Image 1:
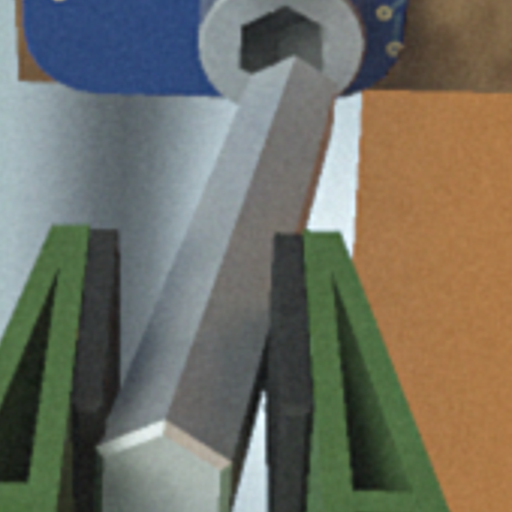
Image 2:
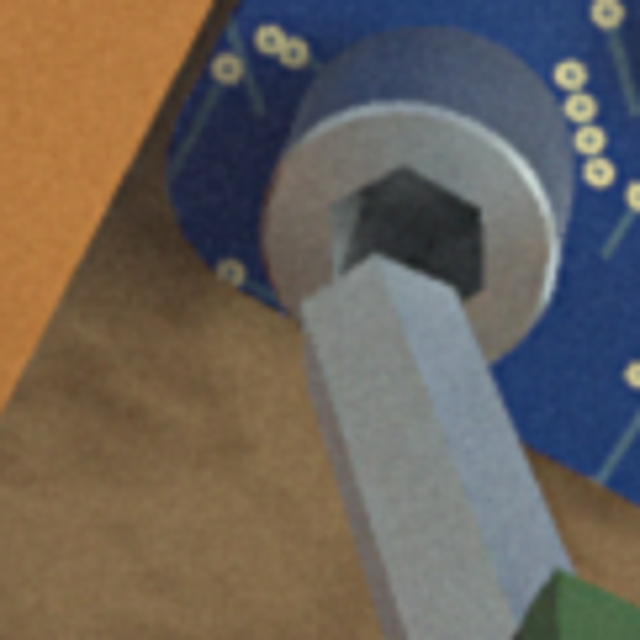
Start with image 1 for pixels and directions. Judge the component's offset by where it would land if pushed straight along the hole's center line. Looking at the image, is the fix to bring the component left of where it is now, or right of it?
The fix is to bring it left.
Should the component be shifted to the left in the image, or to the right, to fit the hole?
It should be shifted to the left.
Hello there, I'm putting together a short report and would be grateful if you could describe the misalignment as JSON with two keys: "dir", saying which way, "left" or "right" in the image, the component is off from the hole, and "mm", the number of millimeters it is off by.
{"dir": "right", "mm": 0.7}
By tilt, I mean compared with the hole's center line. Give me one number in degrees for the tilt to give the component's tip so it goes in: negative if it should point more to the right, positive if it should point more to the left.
+7.4°
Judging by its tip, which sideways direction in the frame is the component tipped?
Right
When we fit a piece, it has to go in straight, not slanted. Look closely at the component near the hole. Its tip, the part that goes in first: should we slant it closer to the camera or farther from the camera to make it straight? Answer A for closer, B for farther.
A
